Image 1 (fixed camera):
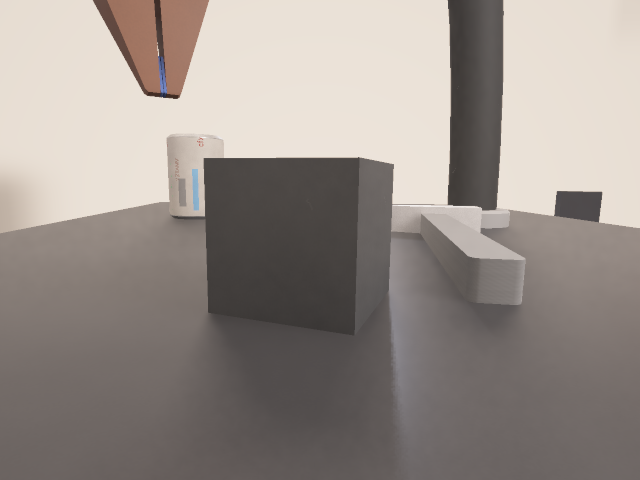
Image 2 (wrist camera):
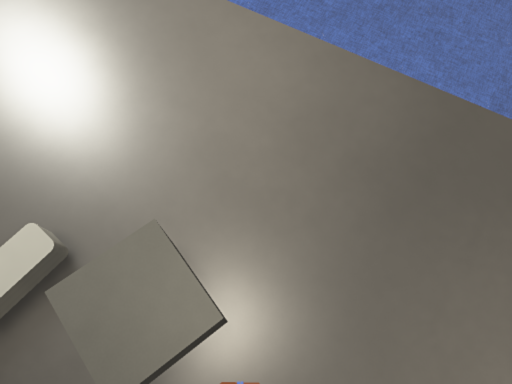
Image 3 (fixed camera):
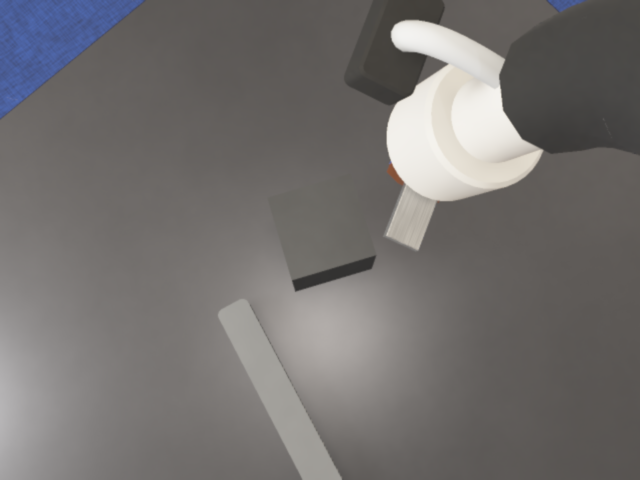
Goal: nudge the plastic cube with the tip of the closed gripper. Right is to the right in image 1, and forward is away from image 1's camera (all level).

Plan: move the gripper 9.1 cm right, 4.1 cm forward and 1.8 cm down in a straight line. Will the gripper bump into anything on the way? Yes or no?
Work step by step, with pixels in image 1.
Path of the gripper's tip: (163, 95) to (364, 149)
Height above the table: 9.0 cm to 7.2 cm
Nothing is in the way.
Answer: No
